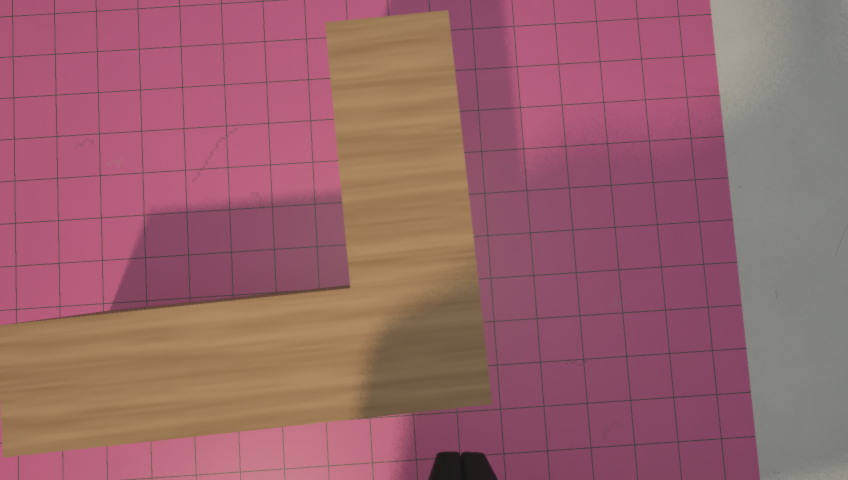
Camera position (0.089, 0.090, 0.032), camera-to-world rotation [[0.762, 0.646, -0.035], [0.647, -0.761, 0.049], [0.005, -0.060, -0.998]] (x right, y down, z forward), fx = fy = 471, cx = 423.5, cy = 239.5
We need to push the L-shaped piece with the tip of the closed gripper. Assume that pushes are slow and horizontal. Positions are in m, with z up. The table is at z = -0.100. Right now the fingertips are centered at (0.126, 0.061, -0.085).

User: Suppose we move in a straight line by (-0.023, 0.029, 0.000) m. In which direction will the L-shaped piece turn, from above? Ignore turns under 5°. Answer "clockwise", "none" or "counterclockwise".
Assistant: counterclockwise
